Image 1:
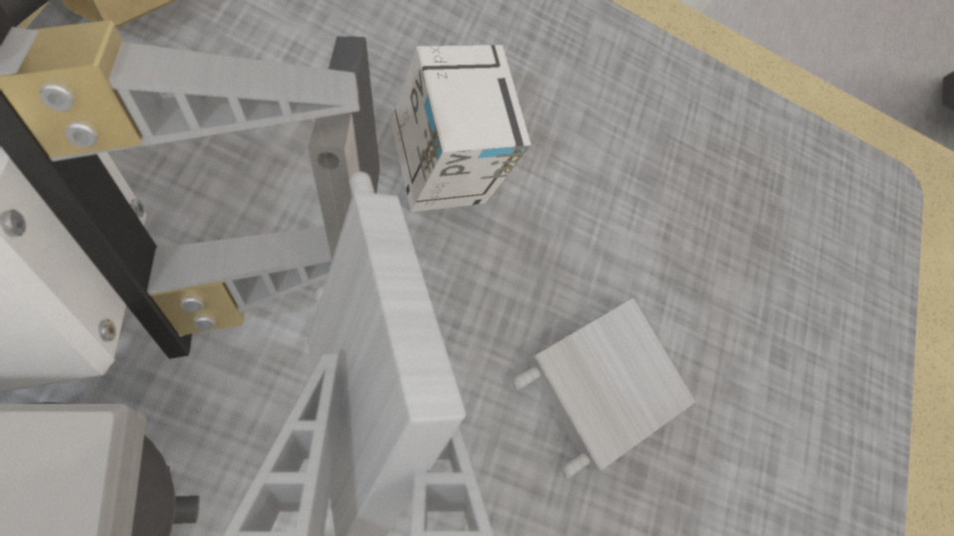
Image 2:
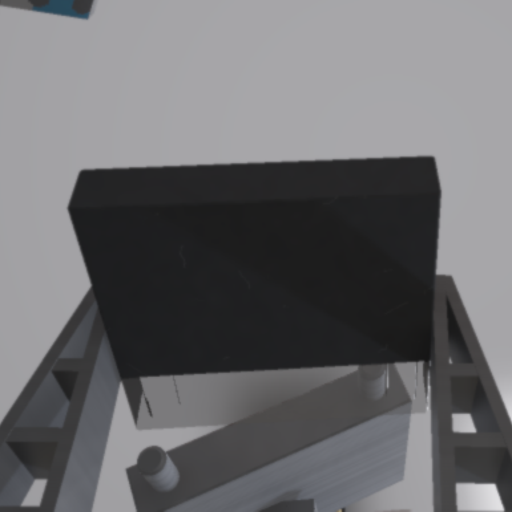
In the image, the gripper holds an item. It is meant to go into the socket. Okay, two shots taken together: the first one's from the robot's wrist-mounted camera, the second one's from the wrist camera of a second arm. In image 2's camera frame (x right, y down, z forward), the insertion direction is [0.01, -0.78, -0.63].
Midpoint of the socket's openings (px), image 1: (339, 221)
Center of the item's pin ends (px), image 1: (340, 238)
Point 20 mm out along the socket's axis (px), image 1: (326, 295)
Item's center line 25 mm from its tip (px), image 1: (359, 330)
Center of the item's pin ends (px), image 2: (265, 410)
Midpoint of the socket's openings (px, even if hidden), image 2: (283, 400)
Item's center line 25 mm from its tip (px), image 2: (281, 460)
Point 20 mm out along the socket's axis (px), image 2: (292, 476)
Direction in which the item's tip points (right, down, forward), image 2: [0.02, -0.58, -0.81]
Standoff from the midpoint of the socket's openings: 2 mm
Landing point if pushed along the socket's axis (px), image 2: (263, 401)
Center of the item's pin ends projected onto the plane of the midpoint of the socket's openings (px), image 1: (341, 231)
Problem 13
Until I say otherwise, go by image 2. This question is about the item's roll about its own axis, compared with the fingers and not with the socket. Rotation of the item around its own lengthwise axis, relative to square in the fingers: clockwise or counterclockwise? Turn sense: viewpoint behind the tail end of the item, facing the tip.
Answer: Clockwise
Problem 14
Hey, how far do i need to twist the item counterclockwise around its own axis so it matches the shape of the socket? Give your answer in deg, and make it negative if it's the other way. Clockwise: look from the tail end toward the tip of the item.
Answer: 20
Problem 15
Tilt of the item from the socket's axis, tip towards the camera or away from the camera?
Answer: Towards
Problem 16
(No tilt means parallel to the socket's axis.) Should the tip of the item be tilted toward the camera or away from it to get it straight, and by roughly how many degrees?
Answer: Away from the camera, 15°
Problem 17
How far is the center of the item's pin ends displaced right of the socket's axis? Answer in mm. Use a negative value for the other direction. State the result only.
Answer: -3
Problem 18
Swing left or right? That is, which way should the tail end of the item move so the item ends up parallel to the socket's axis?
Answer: Left
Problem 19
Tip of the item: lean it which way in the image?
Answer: Right
